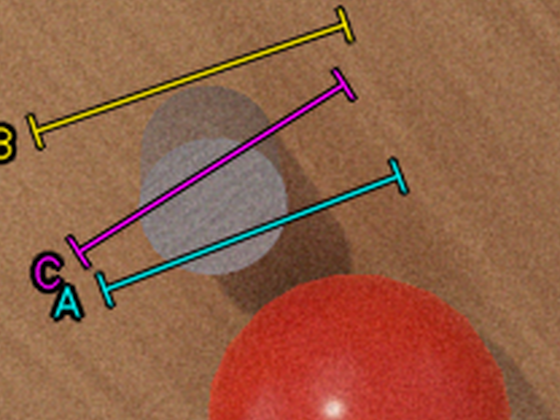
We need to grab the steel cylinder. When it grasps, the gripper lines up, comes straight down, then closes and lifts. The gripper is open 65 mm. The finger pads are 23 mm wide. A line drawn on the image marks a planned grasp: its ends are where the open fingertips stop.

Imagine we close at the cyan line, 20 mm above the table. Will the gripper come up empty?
No.
